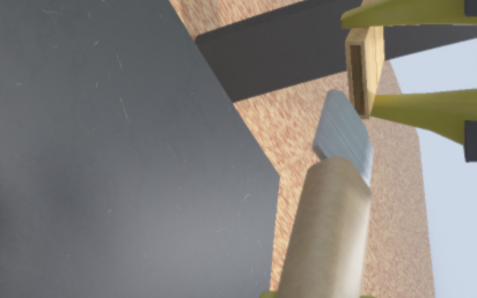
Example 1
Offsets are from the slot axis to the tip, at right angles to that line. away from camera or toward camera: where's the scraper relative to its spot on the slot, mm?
away from camera, 3.6 mm
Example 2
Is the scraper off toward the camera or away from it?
away
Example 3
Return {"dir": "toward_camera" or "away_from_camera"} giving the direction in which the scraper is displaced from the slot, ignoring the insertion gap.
{"dir": "away_from_camera"}
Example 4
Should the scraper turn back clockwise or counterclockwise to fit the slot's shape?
clockwise
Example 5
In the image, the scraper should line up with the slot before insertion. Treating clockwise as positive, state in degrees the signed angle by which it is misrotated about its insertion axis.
-26°
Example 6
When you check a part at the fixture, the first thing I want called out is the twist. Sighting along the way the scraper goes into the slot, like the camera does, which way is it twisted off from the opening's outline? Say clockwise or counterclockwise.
counterclockwise
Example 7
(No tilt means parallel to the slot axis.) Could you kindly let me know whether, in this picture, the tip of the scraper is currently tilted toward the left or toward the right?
The tip is tilted toward the left.
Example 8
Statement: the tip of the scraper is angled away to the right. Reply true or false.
false
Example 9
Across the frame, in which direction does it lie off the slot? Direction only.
right
